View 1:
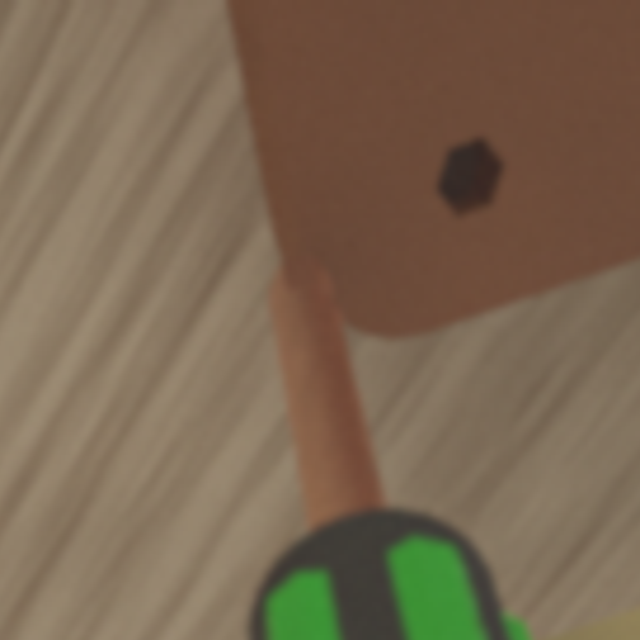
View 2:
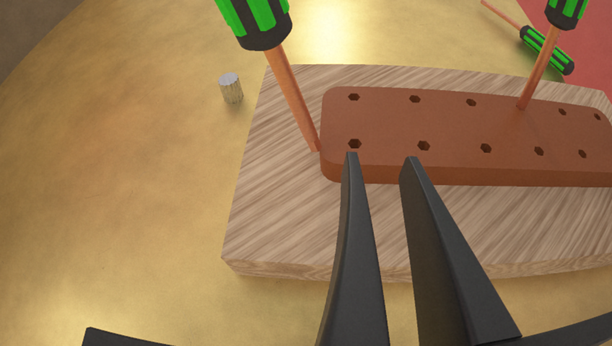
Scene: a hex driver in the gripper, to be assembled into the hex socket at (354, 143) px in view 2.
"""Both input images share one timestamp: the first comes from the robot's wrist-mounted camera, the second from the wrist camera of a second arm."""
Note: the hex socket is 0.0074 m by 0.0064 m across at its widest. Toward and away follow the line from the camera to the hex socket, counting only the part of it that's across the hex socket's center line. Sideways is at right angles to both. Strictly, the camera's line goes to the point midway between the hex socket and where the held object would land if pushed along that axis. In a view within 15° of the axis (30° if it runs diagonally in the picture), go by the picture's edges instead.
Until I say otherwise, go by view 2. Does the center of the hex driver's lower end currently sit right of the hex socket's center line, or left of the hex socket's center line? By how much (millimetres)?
Left, 19.6 mm
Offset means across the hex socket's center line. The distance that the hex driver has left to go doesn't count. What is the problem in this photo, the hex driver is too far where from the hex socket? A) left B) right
A
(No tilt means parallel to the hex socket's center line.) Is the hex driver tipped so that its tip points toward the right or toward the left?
Its tip points toward the right.
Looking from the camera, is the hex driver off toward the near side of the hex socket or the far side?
Near side
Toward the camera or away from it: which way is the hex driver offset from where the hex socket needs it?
Toward
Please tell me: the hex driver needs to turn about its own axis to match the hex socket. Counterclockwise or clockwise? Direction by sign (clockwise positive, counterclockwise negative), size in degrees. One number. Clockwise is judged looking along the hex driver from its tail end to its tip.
-6
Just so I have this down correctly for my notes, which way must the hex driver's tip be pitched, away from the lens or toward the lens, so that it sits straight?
Toward
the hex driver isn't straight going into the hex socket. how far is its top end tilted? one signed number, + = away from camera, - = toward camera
-7°
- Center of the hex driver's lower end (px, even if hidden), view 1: (299, 286)
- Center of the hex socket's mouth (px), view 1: (470, 177)
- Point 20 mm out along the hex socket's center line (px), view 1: (531, 202)
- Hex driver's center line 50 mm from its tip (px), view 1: (343, 495)
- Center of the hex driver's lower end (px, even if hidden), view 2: (315, 147)
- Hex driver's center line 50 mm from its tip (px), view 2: (285, 78)
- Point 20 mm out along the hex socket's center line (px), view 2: (356, 115)
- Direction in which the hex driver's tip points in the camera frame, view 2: [0.25, 0.46, 0.85]
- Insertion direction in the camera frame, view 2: [0.08, 0.56, 0.82]
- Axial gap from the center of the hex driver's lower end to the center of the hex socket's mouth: 1.3 mm
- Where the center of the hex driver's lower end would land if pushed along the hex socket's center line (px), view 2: (315, 149)
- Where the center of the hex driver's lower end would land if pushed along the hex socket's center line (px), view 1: (296, 284)
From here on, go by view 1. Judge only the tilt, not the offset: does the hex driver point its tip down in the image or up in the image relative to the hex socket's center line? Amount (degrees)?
Up, 11°
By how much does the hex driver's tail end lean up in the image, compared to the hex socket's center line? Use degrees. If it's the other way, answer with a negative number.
-11
